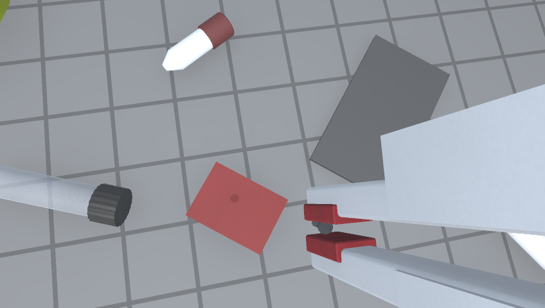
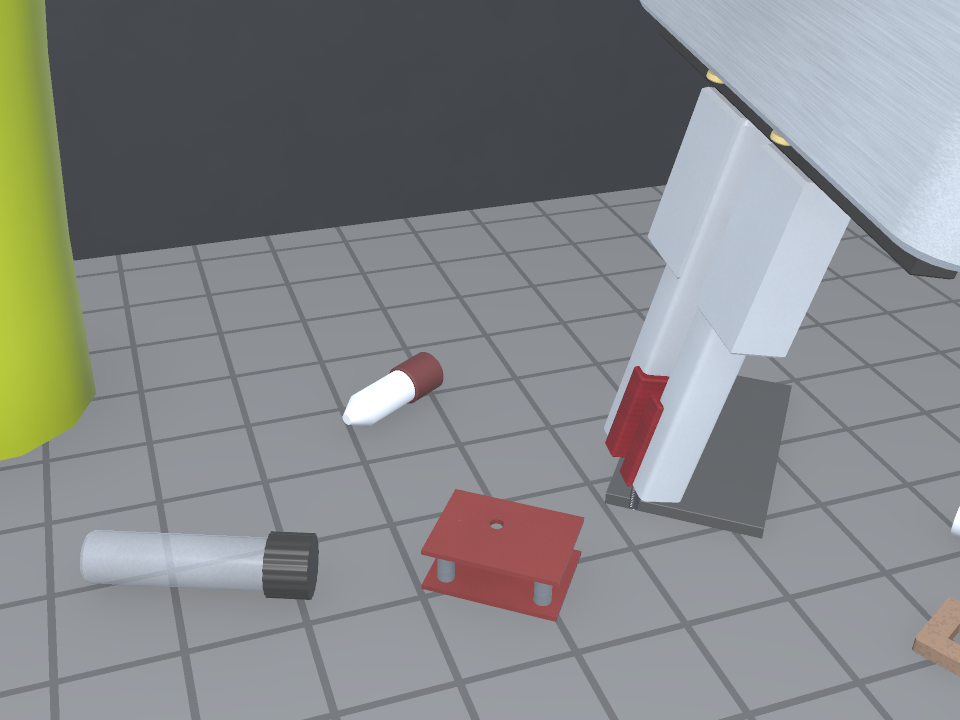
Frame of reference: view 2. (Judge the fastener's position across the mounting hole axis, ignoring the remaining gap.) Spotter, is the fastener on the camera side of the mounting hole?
Yes

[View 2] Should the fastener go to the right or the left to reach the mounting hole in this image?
The left

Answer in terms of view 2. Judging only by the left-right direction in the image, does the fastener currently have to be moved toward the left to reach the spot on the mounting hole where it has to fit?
Yes
